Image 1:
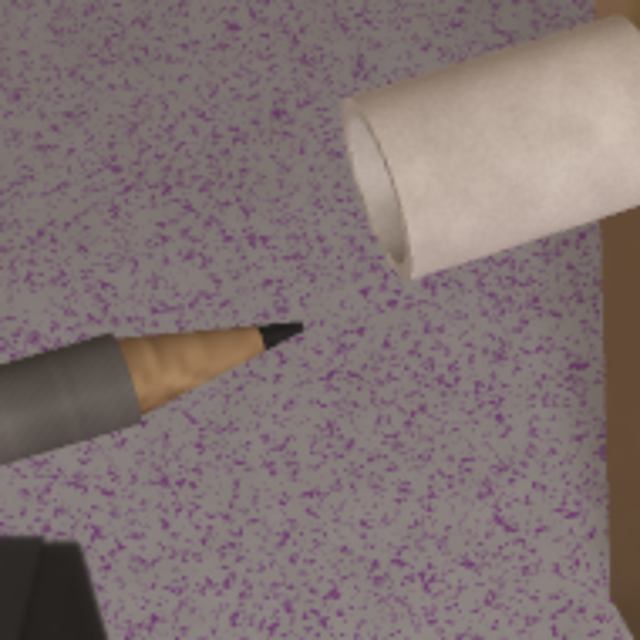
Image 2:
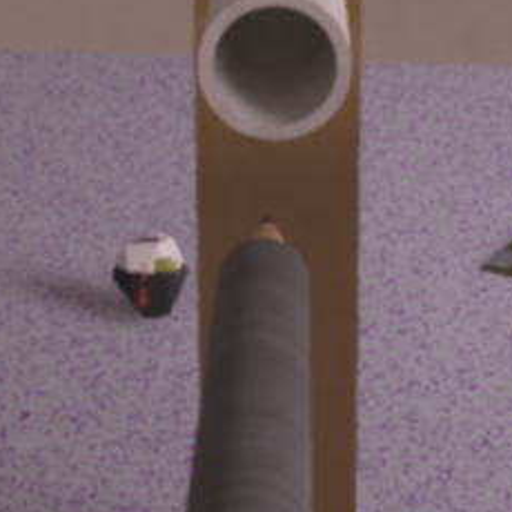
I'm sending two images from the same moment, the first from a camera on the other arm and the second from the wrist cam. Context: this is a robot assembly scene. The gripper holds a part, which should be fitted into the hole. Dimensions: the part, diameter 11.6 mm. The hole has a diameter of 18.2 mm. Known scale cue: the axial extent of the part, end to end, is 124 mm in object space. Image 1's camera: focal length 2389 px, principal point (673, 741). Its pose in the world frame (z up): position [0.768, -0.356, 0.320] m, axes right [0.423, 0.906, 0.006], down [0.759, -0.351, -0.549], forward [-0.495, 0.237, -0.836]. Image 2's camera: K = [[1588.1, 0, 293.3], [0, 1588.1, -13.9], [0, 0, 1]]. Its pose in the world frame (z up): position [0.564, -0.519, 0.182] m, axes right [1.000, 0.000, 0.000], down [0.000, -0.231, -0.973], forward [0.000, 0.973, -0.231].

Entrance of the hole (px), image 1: (376, 190)
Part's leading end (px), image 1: (302, 326)
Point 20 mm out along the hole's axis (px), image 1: (217, 240)
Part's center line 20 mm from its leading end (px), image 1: (148, 371)
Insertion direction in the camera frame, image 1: [0.91, -0.35, 0.24]
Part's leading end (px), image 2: (266, 220)
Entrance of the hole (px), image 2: (274, 66)
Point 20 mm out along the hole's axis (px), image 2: (273, 108)
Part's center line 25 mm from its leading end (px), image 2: (262, 287)
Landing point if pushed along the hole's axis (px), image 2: (267, 191)
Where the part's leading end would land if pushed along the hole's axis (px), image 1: (388, 298)

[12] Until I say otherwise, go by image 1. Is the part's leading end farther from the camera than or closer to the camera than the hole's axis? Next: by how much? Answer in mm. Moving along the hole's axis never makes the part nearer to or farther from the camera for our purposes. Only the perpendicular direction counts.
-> 14.6 mm farther

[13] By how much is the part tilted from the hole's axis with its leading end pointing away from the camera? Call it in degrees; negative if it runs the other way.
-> 2

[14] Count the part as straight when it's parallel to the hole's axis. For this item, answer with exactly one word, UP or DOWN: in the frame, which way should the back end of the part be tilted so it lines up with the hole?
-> DOWN

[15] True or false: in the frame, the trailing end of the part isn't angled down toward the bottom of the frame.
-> True

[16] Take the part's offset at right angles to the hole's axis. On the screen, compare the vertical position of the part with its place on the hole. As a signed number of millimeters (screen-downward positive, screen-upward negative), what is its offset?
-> +12.7 mm

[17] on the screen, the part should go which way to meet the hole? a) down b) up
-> b

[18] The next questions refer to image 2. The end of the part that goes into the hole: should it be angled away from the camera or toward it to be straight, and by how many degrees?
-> Toward the camera, 2°

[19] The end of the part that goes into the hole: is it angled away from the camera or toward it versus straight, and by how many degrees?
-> Away from the camera, 2°
